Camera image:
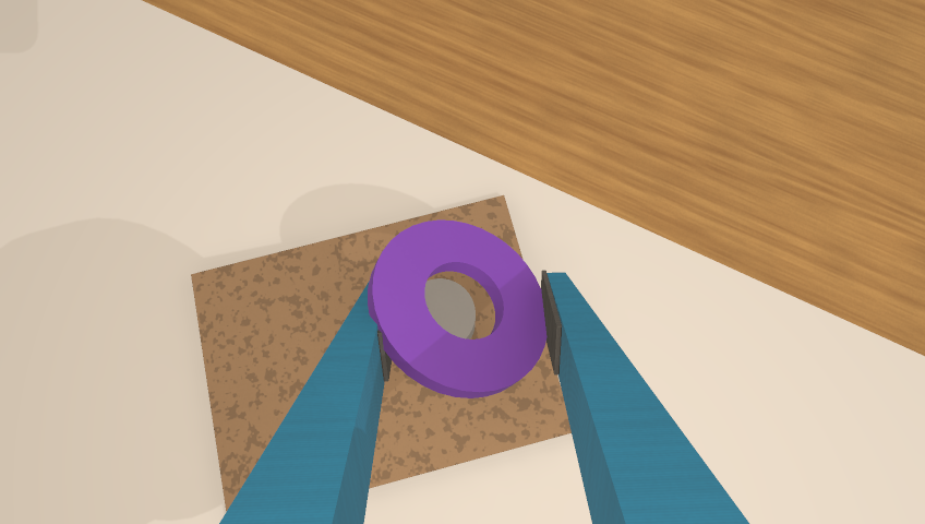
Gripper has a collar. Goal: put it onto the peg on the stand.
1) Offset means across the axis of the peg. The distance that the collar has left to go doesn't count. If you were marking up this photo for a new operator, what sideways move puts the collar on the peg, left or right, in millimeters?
Left, 6.2 mm

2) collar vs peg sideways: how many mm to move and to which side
6.2 mm, left

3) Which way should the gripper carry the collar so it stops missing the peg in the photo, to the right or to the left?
It should carry it to the left.

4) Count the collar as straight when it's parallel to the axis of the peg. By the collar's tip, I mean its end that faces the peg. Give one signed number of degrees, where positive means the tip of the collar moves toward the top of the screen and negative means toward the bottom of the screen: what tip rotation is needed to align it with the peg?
17

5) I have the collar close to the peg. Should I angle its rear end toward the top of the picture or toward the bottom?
Bottom

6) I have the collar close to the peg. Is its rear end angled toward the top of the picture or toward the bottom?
Top

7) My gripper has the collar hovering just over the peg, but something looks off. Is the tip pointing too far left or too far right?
Too far left.

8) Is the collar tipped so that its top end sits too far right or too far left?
right

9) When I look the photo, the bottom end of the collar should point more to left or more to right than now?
right
